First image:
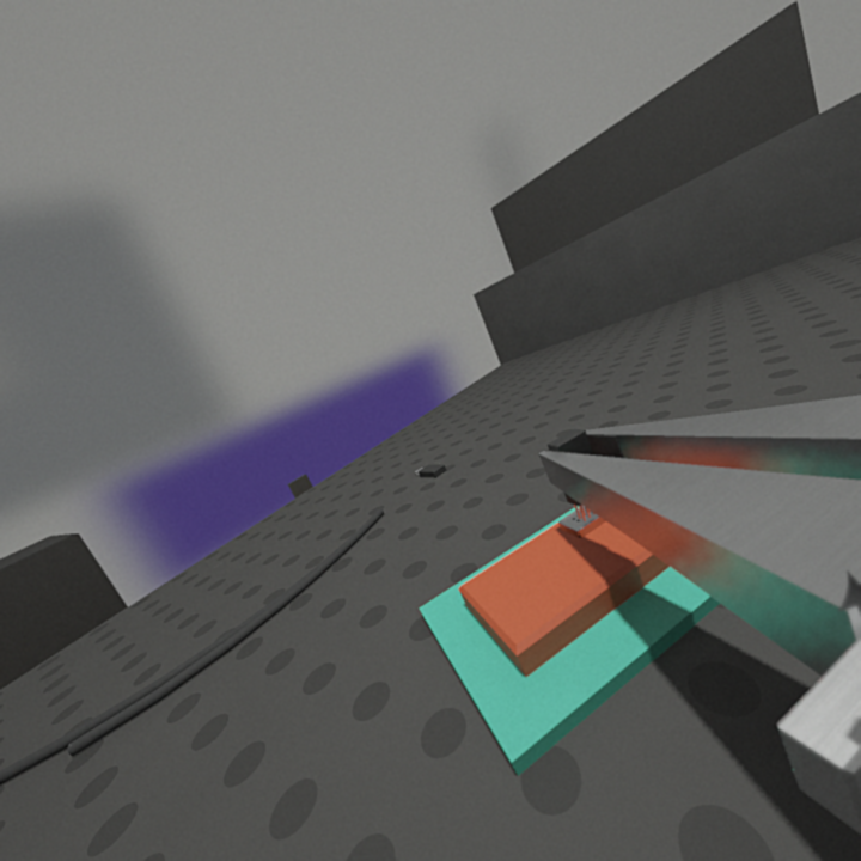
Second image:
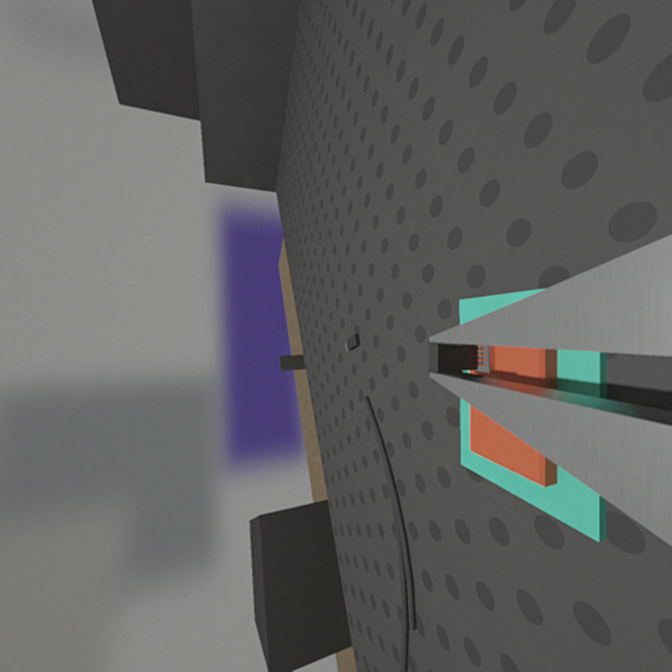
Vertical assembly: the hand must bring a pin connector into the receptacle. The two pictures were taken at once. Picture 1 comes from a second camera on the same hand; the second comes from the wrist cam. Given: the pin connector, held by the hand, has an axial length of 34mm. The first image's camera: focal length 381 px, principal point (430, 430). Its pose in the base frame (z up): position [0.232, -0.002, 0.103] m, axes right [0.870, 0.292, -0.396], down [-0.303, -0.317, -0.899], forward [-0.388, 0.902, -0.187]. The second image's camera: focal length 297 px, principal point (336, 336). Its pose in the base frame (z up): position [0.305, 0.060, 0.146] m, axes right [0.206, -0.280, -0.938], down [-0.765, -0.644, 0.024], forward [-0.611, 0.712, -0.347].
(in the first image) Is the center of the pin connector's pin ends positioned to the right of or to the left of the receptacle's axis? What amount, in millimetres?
Right, 2.2 mm
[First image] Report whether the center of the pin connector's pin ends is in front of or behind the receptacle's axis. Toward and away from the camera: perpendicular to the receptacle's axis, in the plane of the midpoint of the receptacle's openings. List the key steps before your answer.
The first image: tip at (591, 513), receptacle at (585, 513)
The second image: tip at (484, 354), receptacle at (479, 353)
Let g be the gap along the axis, d the offset away from the first image's camera, and s the offset to the right in the first image
s ≈ 2.2 mm
In the first image it looks -0.5 mm out along the axis: 0.87 g + 0.49 d = -0.5
In the second image it looks 0.9 mm across the axis (down is positive): -0.65 d - 0.76 s = 0.9
Solving: g = 1.7 mm, d = -4.0 mm
=> In front
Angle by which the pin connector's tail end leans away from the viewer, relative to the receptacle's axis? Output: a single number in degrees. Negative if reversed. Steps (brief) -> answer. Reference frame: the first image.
Tip at (591, 513)
30 mm back along its center line: (569, 446)
If it were straight, that would be at (566, 445)
The difference has a component of 1.1 px toward the viewer
At about 0.92 px/mm, that's 1.1 / 0.92 = 1.2 mm
Its tail end leans asin(1.2 / 30) = 2° that way, so its tip points away from the viewer
=> -2
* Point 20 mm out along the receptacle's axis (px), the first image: (569, 470)
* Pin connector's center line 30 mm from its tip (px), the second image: (439, 358)
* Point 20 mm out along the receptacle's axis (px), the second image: (449, 355)
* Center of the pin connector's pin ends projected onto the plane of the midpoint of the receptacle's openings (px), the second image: (486, 354)
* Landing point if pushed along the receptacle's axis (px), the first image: (593, 516)
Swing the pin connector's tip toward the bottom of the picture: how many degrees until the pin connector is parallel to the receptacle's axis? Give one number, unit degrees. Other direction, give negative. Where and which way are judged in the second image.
0
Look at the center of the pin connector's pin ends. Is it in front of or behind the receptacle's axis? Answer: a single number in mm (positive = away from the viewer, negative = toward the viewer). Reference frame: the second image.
-4.5
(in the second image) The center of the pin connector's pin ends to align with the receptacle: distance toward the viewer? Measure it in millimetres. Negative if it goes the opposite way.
-4.5
